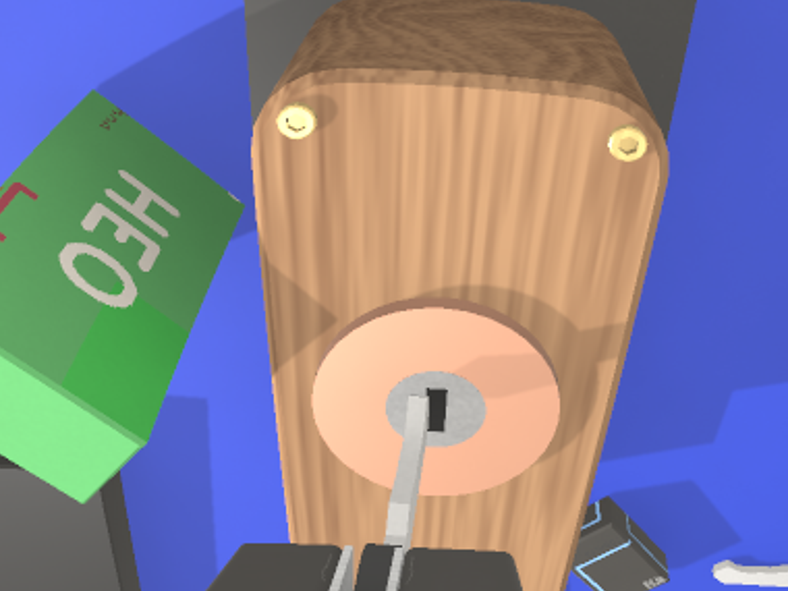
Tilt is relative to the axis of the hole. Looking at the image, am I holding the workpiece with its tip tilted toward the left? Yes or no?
No
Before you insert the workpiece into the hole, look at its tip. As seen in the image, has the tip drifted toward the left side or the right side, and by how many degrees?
The right side, 3 degrees
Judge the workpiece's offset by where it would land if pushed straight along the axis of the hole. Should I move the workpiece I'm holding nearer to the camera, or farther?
I should move it farther.
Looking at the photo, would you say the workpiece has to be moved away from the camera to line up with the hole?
Yes
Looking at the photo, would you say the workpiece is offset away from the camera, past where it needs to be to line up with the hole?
No
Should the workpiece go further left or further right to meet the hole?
right
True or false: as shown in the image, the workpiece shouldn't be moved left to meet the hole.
True
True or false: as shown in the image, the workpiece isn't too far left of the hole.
False
